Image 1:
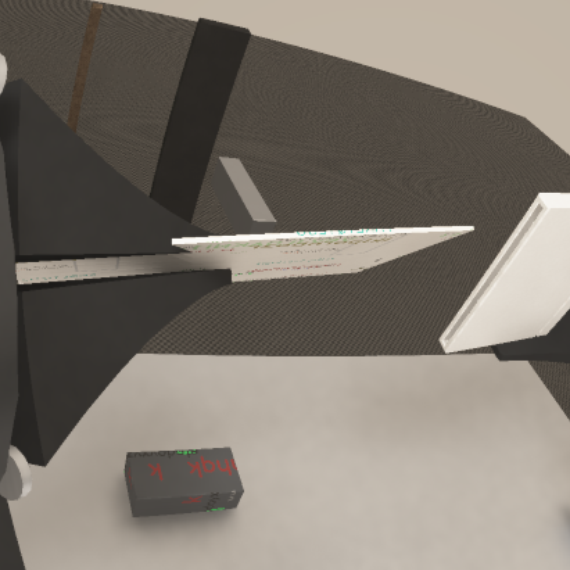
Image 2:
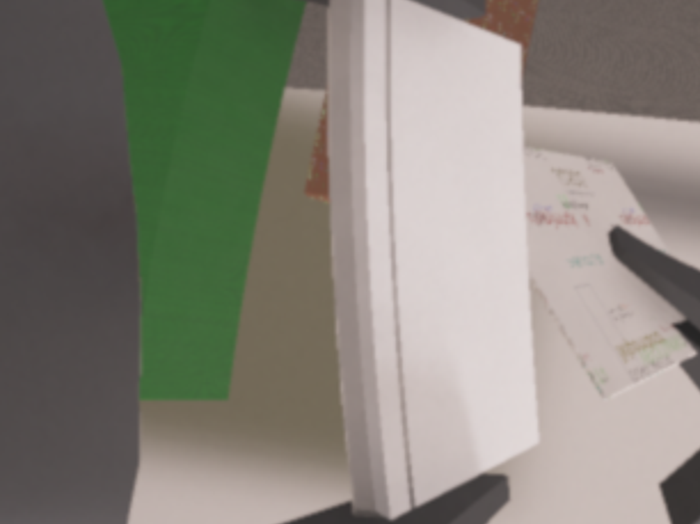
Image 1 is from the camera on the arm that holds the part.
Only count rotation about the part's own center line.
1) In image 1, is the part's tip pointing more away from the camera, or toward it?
Away

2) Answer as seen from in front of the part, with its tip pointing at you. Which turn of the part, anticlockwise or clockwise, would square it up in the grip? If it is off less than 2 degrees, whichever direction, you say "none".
Anticlockwise
